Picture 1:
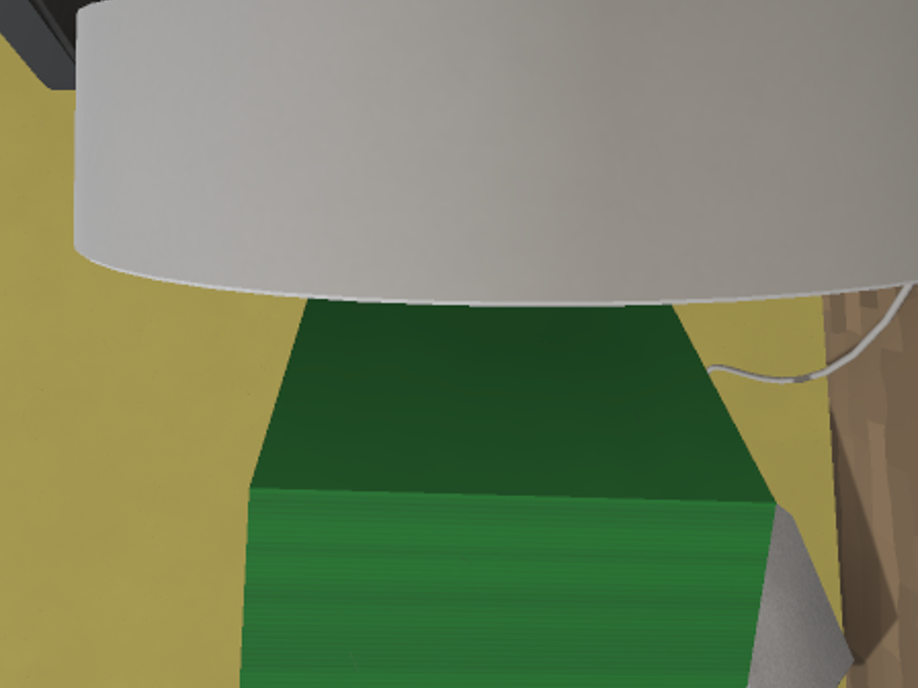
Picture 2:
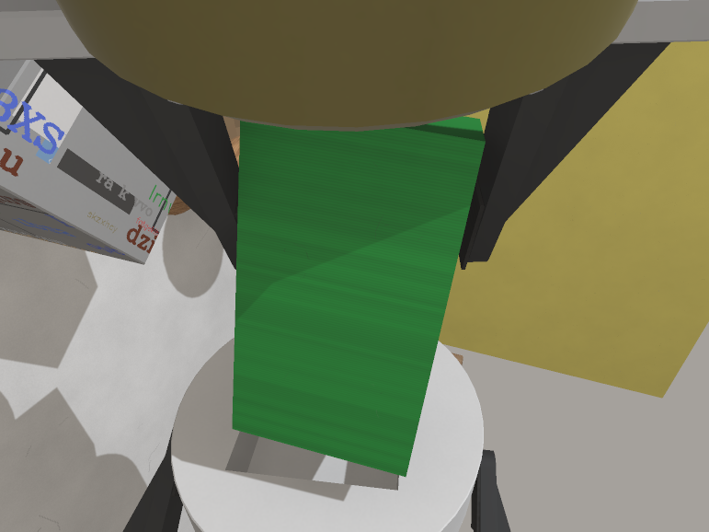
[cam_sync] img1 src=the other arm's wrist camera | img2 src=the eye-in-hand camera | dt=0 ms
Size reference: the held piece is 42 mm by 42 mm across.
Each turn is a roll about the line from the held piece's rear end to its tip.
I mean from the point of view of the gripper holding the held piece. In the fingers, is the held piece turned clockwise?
yes

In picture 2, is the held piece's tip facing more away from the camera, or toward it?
away

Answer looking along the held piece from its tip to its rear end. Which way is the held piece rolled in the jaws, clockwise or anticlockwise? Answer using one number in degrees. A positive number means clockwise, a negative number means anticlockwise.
-13

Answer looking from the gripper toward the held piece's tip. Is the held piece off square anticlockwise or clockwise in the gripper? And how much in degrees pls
13 deg clockwise

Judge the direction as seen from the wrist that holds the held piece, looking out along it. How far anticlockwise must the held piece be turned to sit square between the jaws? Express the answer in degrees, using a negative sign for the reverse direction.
13
